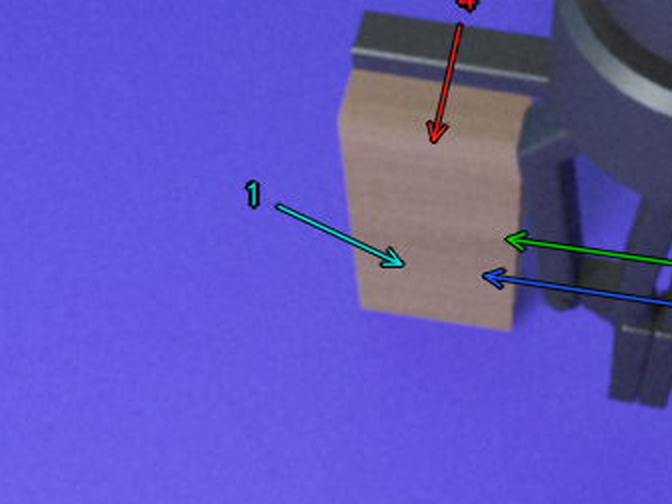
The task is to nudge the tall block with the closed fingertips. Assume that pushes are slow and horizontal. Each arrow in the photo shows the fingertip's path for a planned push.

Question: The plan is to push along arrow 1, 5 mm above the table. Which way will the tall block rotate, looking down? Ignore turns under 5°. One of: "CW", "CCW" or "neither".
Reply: neither
